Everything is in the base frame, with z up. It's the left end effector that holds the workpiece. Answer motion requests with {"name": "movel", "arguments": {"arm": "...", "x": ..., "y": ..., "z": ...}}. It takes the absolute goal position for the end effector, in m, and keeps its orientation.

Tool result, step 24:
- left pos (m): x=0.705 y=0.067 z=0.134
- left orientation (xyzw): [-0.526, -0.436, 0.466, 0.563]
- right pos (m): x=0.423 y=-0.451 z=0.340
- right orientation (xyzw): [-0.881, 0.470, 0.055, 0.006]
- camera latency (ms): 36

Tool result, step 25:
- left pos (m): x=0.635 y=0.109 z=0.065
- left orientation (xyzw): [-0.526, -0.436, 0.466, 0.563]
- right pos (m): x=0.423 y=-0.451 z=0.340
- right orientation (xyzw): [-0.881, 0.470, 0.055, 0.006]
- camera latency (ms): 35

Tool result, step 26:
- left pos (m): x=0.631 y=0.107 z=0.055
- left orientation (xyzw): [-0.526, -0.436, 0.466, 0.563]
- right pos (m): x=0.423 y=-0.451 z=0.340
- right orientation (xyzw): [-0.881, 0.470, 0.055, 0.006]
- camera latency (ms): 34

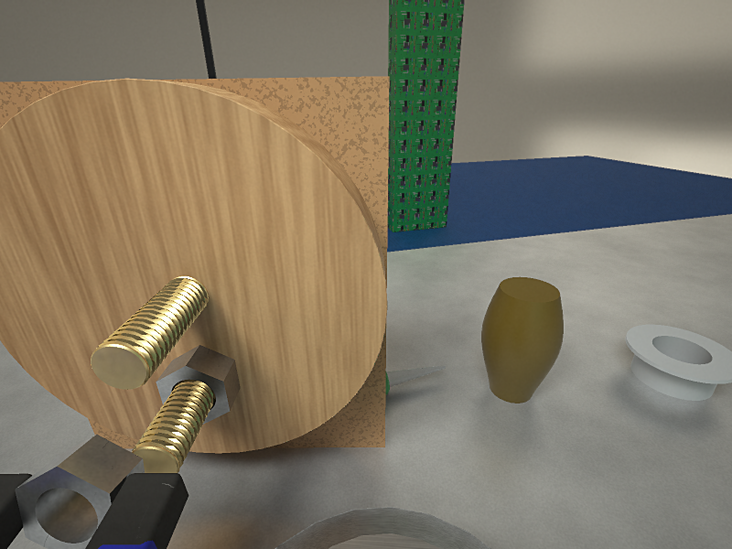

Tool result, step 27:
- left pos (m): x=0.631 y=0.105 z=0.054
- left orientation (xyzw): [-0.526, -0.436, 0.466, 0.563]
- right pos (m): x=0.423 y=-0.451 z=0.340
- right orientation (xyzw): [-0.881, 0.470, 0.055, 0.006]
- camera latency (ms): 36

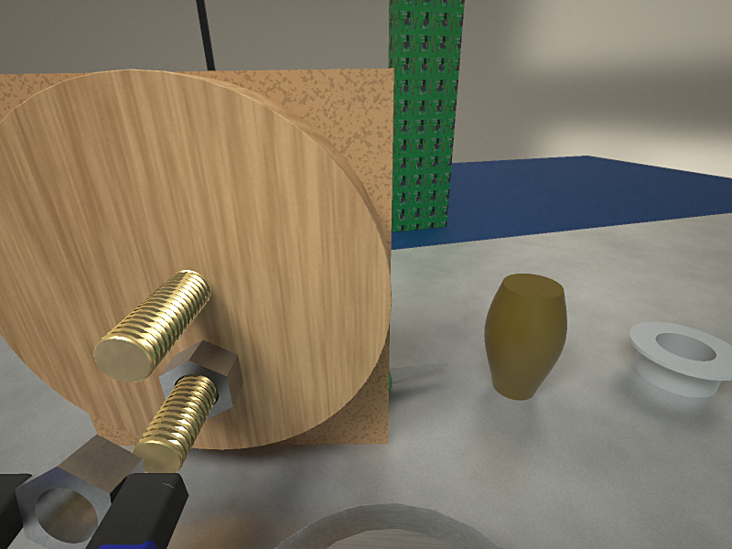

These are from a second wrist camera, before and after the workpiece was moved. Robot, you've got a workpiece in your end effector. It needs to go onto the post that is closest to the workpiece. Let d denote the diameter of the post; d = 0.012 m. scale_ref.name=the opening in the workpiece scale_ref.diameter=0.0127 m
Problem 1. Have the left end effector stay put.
{"name": "movel", "arguments": {"arm": "left", "x": 0.631, "y": 0.105, "z": 0.054}}
